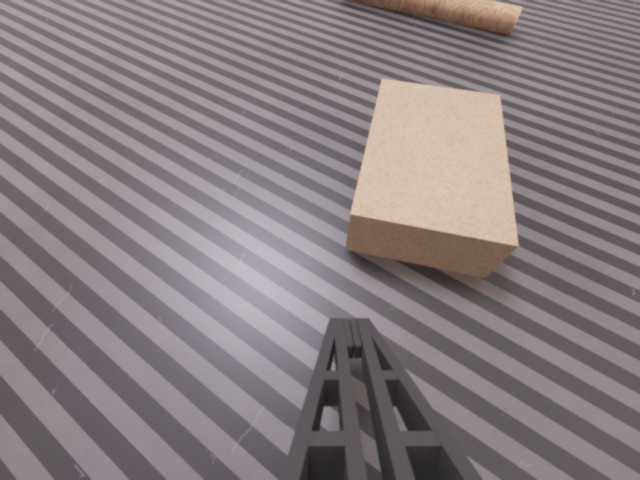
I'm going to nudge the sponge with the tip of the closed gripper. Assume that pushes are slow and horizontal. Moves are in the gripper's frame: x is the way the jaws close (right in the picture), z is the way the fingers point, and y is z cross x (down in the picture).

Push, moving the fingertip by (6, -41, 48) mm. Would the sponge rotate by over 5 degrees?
Yes.

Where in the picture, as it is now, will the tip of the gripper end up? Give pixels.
(356, 179)

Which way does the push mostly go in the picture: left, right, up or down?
up

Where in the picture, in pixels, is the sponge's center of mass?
(427, 167)
